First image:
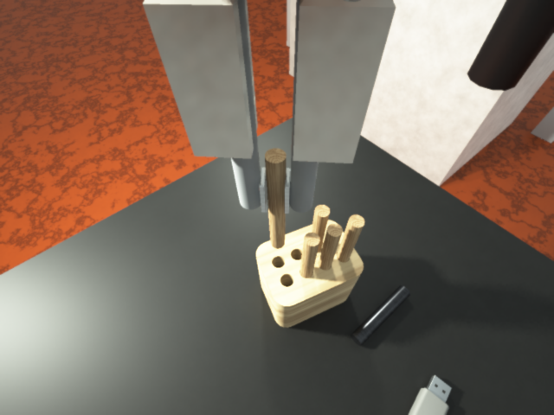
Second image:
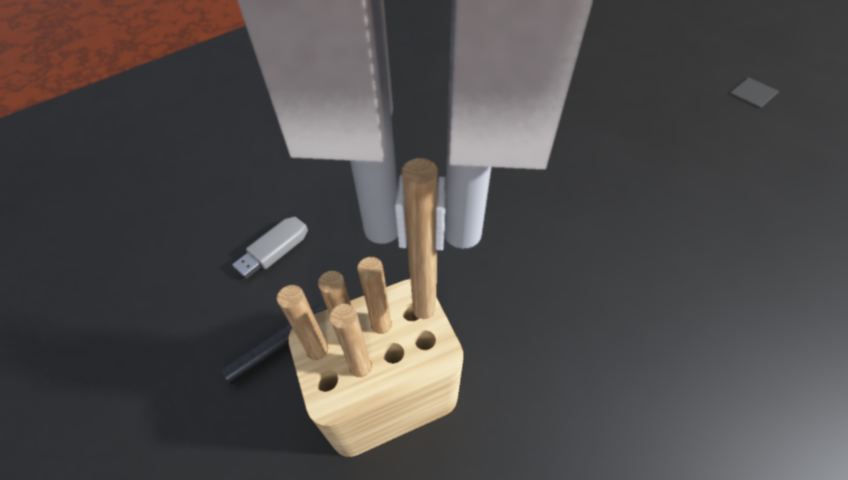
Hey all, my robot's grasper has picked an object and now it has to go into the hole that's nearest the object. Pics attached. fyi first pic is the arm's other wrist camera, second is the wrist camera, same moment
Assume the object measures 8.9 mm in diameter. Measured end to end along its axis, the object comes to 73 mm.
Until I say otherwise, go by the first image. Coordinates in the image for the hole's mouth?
(278,262)
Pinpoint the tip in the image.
(277,242)
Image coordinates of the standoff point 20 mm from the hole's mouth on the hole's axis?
(278,248)
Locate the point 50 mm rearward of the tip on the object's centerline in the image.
(276,191)
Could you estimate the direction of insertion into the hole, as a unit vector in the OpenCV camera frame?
[0.02, 0.58, 0.81]
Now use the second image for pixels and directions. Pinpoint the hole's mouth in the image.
(425,340)
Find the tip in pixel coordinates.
(424,308)
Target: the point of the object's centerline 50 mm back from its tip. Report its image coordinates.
(421,227)
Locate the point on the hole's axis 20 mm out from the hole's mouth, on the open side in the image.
(424,318)
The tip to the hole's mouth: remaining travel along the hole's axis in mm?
28 mm
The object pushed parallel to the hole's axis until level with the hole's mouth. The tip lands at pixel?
(425,339)
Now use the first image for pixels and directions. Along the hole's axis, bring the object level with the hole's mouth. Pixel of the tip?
(278,262)
